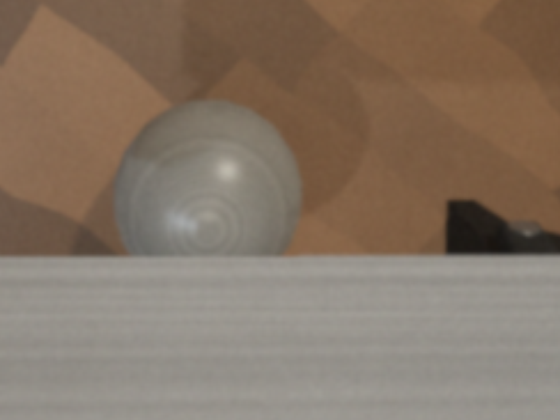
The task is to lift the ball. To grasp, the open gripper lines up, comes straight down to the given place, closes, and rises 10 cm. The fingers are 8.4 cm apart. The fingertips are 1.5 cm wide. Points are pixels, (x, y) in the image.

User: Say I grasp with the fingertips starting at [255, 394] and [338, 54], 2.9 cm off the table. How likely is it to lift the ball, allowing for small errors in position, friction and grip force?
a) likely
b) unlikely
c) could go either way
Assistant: b
